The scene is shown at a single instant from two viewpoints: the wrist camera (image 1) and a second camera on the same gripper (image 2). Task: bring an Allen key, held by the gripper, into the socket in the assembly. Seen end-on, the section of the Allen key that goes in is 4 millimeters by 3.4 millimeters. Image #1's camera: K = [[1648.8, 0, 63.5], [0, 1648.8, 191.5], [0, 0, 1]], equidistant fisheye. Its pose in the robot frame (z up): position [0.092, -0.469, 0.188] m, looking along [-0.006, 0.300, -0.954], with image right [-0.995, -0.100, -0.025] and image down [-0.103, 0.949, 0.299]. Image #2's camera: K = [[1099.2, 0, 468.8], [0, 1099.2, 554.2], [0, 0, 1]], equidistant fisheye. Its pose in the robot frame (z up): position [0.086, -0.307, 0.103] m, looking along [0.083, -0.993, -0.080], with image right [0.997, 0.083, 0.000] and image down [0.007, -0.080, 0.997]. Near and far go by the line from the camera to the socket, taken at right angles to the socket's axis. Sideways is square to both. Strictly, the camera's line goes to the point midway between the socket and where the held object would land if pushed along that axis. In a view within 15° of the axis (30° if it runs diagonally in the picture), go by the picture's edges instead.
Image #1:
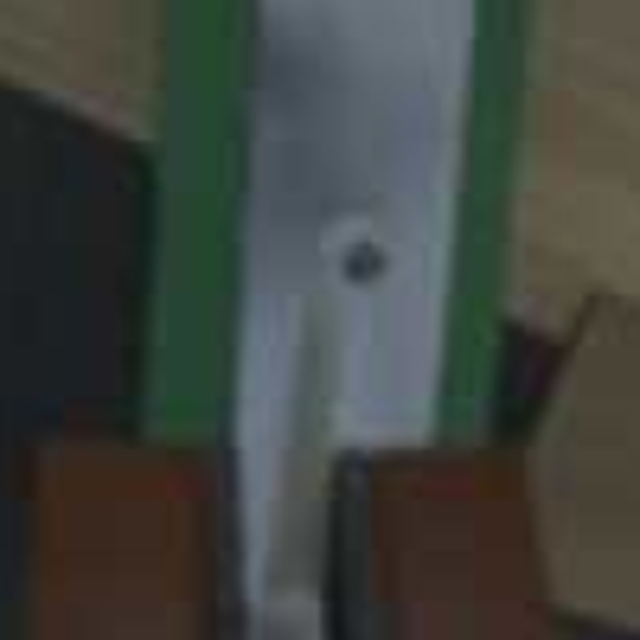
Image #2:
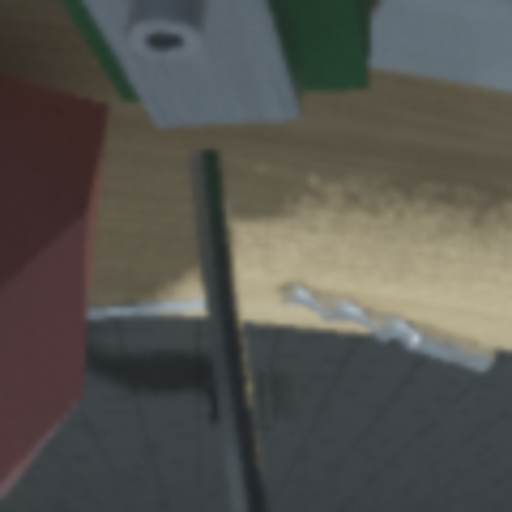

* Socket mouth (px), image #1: (363, 264)
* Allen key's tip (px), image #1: (327, 294)
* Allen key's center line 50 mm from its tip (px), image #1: (297, 541)
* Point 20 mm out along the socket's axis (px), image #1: (396, 342)
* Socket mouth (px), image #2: (164, 42)
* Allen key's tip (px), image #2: (205, 154)
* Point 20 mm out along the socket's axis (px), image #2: (147, 199)
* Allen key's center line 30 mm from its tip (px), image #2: (237, 415)
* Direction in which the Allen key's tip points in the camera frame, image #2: [-0.16, -0.99, 0.03]
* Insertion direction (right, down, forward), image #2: [0.00, -1.00, 0.08]
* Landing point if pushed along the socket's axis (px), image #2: (214, 47)
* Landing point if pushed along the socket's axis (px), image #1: (309, 243)

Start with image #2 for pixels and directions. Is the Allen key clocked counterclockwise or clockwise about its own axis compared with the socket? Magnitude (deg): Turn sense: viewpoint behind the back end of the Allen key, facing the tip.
Unclear from this view: somewhere between 21 deg clockwise and 18 deg counterclockwise. A closer look or another angle would help.

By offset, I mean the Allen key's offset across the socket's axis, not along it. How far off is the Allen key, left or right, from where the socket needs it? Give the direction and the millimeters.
5.9 mm right

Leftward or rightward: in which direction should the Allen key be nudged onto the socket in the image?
Leftward

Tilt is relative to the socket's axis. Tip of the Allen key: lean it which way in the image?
Right

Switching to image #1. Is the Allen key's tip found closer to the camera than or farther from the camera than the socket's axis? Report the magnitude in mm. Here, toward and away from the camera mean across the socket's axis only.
Closer, 4.1 mm
